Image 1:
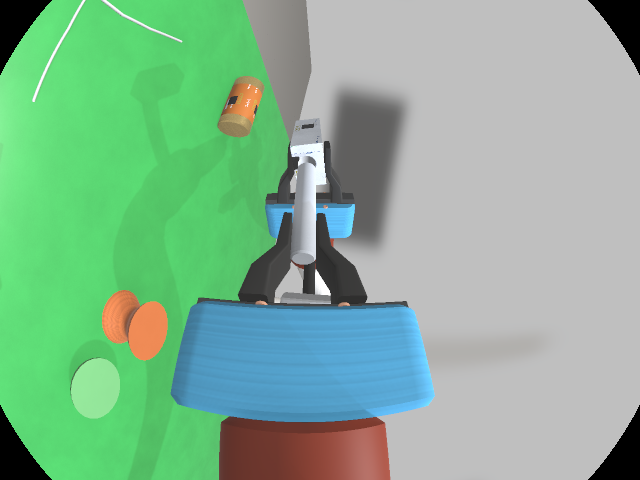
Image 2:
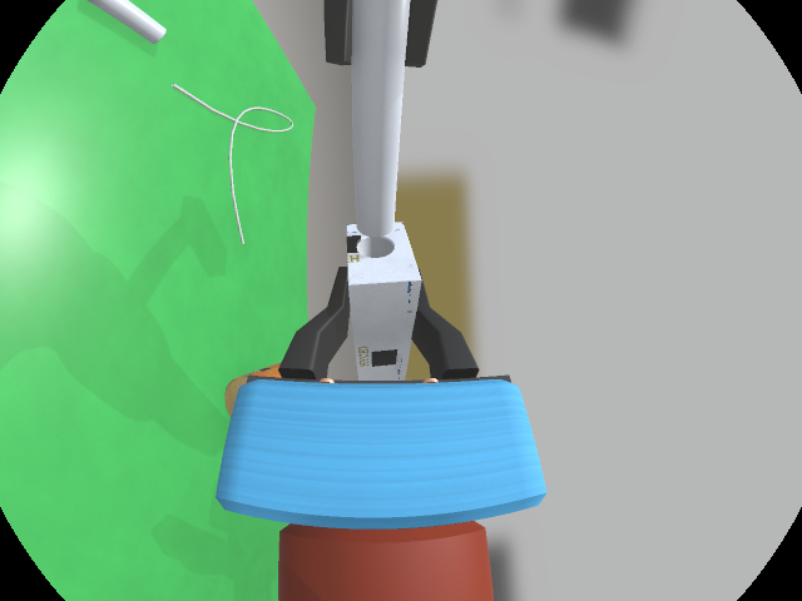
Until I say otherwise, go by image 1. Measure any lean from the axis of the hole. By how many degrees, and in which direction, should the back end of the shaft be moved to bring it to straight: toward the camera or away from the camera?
7°, toward the camera
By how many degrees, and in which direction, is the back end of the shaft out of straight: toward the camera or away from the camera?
7°, away from the camera
